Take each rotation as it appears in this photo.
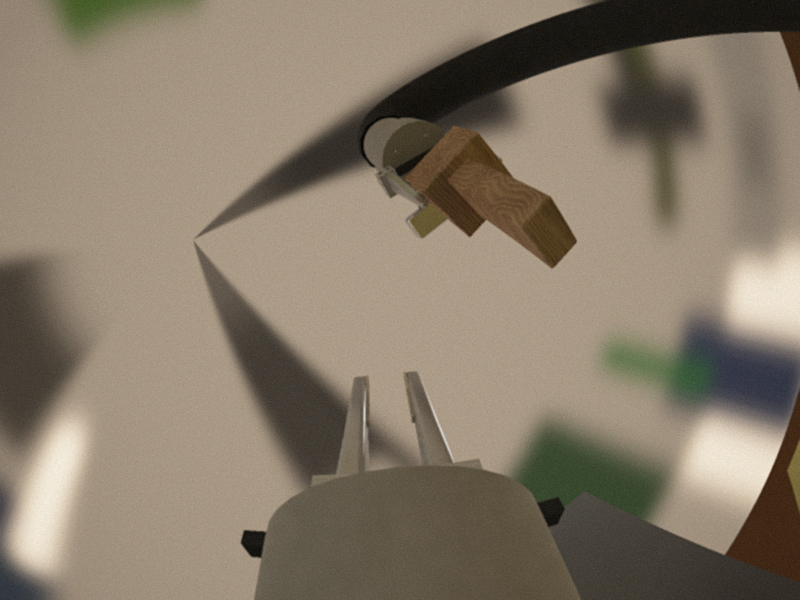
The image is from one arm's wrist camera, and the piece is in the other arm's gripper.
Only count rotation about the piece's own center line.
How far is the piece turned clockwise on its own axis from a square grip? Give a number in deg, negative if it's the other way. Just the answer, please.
-19
